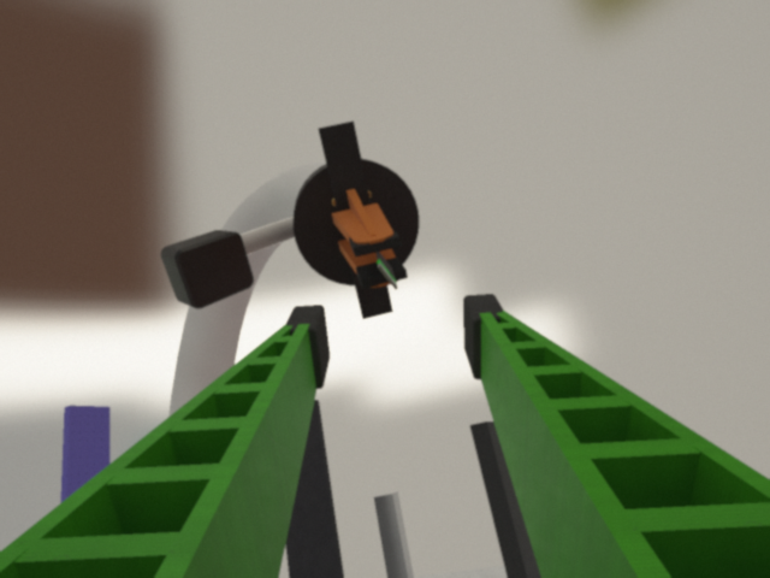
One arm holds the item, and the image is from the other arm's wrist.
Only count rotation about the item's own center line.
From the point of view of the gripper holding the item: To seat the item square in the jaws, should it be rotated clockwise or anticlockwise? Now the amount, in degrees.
25° anticlockwise
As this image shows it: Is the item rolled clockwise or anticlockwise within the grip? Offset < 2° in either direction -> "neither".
anticlockwise
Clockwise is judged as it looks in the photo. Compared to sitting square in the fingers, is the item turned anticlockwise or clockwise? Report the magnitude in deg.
25° anticlockwise
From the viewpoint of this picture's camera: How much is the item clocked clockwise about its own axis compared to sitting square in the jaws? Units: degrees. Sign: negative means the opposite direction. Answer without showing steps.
-25
